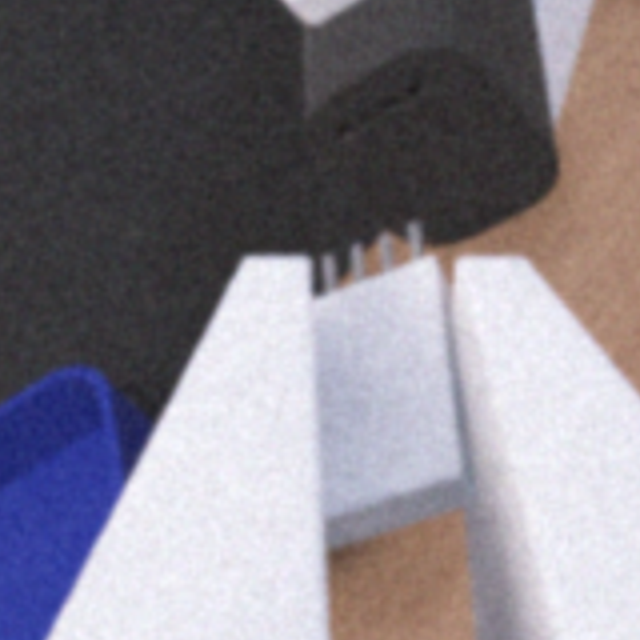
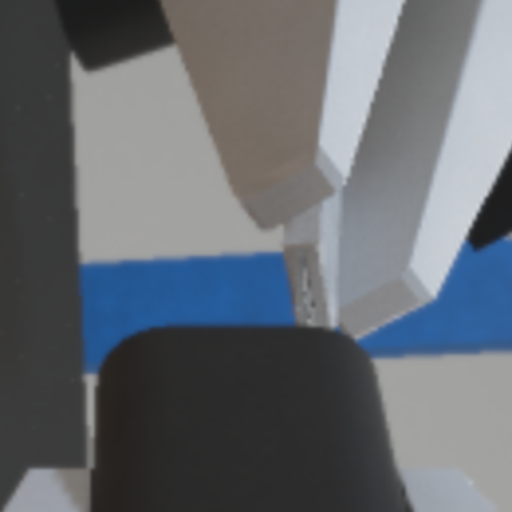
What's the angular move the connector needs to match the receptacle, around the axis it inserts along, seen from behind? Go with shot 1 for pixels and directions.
12.4 degrees counterclockwise

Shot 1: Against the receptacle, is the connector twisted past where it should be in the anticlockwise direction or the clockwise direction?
clockwise

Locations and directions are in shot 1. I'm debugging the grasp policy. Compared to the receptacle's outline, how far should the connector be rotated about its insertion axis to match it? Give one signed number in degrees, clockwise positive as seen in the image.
-12.4°

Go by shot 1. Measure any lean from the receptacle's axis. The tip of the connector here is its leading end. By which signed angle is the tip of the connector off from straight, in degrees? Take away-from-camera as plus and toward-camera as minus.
+8.8°

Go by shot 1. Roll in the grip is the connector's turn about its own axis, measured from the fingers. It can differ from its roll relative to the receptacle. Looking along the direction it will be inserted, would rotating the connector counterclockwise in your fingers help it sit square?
No

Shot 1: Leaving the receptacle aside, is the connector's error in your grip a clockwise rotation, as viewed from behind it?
No

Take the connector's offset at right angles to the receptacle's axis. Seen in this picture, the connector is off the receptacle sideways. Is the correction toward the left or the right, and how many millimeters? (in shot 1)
Toward the right, 1.2 mm
